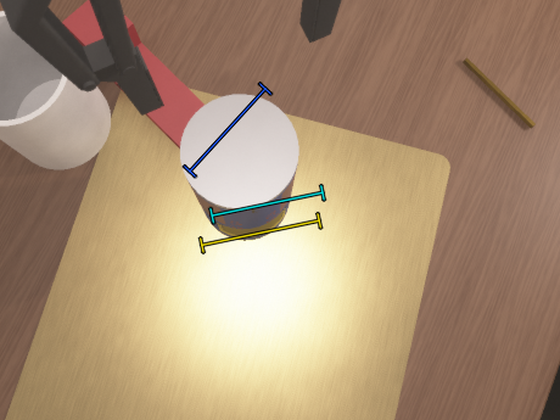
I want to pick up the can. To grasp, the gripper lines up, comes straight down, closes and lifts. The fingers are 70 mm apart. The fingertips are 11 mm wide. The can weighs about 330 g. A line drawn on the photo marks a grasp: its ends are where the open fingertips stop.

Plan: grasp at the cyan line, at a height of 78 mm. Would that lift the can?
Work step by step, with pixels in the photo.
Open fingertips: (212, 215) and (322, 192)
Way in: a finger hits the can at (201, 192).
Answer: No
